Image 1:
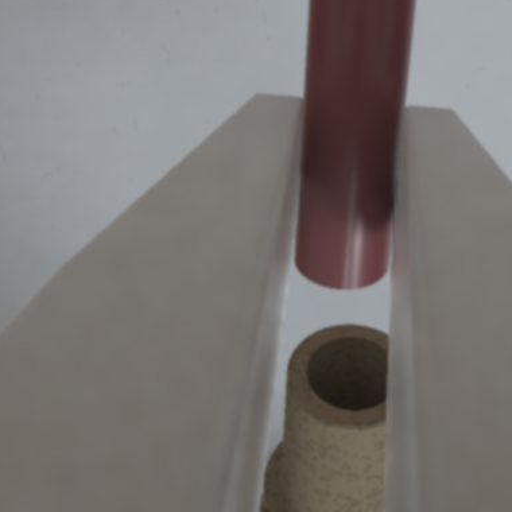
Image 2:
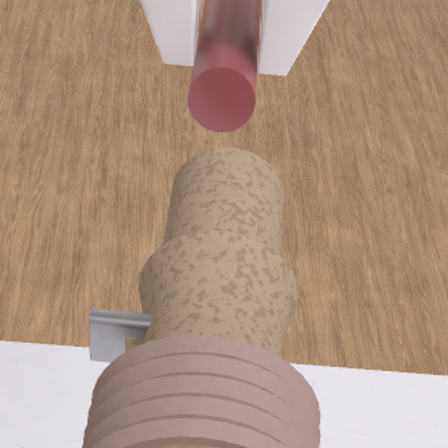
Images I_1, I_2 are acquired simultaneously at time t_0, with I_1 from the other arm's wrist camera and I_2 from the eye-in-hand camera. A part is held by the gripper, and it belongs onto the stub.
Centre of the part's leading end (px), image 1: (352, 372)
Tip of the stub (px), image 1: (341, 259)
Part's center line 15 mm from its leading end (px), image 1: (344, 452)
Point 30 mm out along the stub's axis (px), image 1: (325, 463)
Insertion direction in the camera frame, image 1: [0.08, -0.92, -0.38]
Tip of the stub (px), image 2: (221, 100)
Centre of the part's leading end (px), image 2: (228, 194)
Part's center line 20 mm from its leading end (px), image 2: (218, 288)
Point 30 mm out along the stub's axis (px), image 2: (209, 200)
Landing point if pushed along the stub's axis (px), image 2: (234, 130)
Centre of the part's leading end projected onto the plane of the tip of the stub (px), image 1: (364, 236)

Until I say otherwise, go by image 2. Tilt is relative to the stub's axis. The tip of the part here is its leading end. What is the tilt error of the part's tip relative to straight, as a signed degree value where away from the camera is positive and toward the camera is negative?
-7°

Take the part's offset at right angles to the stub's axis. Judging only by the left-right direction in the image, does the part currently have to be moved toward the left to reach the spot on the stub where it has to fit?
Yes

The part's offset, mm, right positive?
2.5 mm

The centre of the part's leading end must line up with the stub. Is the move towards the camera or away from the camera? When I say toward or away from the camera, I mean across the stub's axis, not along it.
Towards

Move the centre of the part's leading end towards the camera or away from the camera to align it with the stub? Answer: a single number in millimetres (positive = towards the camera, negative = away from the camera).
4.7

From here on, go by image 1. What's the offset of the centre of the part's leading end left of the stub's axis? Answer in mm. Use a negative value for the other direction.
-2.4

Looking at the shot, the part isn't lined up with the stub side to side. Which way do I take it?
Left
